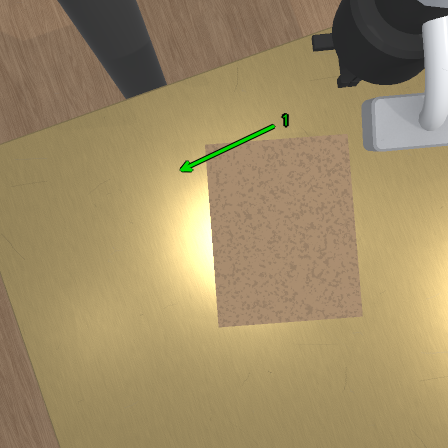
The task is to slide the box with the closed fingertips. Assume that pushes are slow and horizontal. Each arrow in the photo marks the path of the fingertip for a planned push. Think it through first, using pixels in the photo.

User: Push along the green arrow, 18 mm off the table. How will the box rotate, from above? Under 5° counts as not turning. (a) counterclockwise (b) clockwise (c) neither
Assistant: Center of mass: (281, 230)
Path: (273, 126) to (182, 169)
Looking along the push, its line passes 101 mm right of the center of mass.
Pushing on the right turns it counterclockwise.
Answer: a
